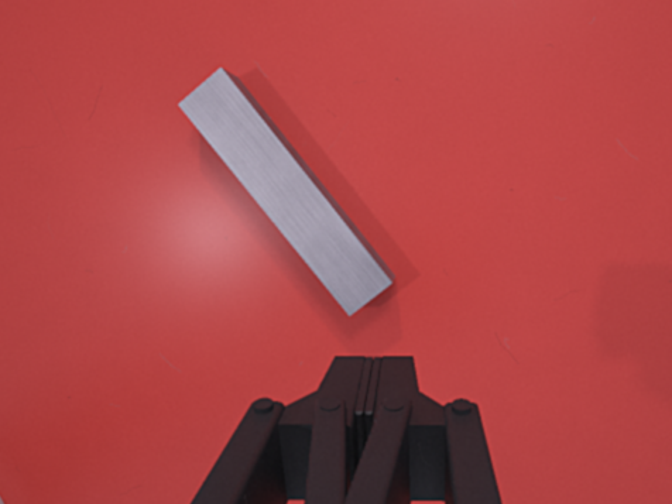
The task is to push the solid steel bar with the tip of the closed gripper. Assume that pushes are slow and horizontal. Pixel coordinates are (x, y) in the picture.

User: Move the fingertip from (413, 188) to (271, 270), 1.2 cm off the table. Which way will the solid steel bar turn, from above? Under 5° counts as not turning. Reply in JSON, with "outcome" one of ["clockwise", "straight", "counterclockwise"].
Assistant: {"outcome": "clockwise"}
